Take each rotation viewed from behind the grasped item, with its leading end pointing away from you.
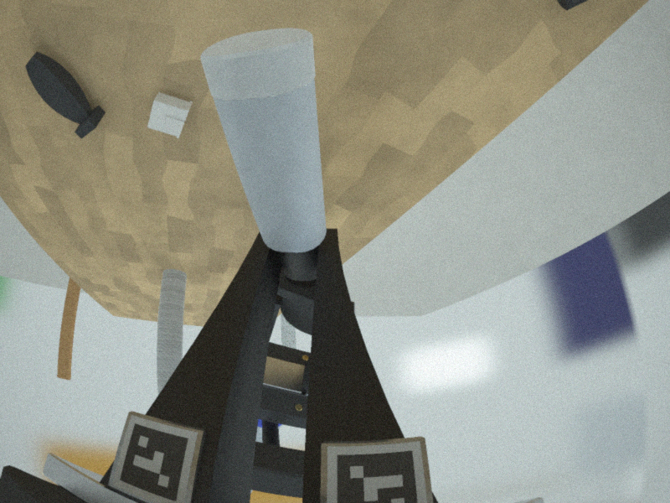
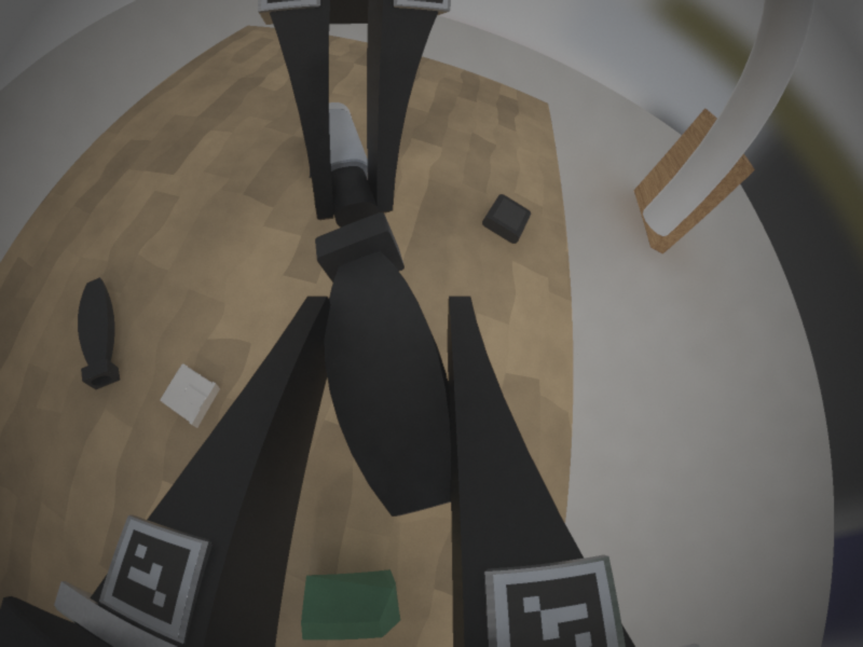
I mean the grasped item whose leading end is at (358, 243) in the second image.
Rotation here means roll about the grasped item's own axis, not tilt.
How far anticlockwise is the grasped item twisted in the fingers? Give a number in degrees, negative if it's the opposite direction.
+12
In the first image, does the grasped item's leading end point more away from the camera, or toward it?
Toward
